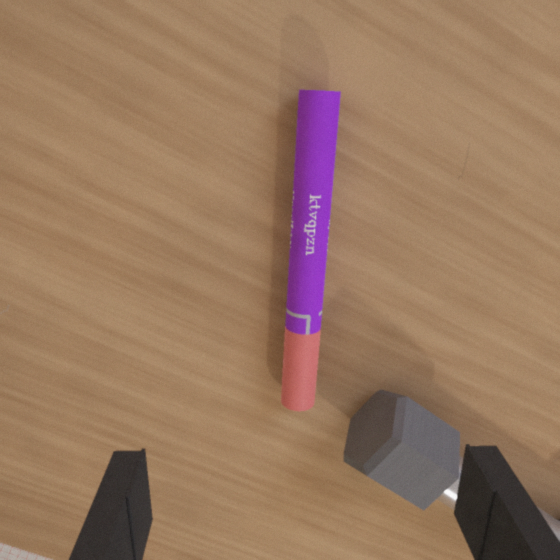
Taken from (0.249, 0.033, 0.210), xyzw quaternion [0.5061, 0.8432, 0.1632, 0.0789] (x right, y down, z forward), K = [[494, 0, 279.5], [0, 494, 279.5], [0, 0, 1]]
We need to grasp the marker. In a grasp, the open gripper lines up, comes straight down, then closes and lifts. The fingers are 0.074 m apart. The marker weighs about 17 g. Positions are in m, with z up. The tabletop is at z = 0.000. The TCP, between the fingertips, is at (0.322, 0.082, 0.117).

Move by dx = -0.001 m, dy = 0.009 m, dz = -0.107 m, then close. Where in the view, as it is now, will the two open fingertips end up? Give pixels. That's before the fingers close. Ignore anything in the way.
(220, 310) and (387, 310)

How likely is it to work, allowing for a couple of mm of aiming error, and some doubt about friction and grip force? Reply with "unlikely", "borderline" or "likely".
borderline

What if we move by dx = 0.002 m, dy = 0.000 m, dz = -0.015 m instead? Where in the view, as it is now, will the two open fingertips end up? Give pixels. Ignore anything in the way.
(158, 447) and (435, 443)

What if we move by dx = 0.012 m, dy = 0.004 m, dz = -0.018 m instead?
(158, 471) and (421, 467)
